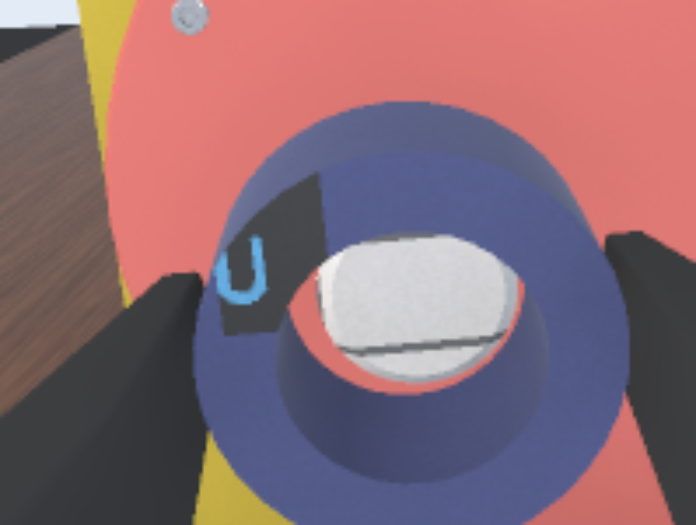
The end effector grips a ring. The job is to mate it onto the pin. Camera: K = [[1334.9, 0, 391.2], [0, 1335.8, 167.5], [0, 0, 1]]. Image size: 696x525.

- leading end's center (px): (405, 285)
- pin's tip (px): (418, 296)
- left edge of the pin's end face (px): (331, 305)
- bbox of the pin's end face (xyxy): [331, 213, 504, 375]
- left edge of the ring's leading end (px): (216, 305)
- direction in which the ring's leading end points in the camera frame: [-0.02, -0.28, 0.96]
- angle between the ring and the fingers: 0°
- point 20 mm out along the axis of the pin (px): (426, 365)
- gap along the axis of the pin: 2.5 mm
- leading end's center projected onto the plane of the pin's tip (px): (404, 277)
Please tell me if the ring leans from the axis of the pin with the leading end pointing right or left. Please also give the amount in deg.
0°
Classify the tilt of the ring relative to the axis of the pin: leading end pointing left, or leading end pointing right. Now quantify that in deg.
0°
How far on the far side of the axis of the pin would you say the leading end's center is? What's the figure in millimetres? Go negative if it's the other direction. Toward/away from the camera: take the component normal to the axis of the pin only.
-2.5
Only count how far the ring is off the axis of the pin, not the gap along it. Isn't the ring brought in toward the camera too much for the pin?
Yes
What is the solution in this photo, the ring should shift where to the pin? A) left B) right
B
